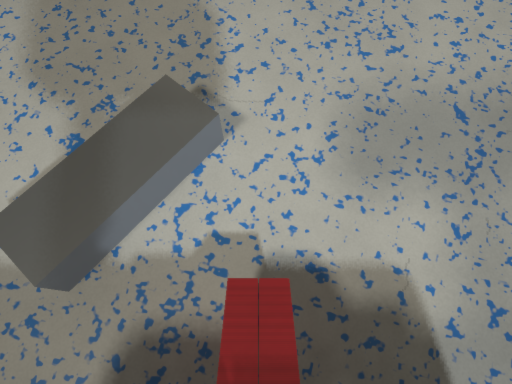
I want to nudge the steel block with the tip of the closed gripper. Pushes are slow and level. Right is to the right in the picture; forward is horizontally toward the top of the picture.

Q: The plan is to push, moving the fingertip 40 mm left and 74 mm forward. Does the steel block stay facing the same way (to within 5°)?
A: No.

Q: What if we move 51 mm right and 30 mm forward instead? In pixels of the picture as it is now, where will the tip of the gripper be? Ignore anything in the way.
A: (418, 202)

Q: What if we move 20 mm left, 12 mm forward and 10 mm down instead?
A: (199, 264)
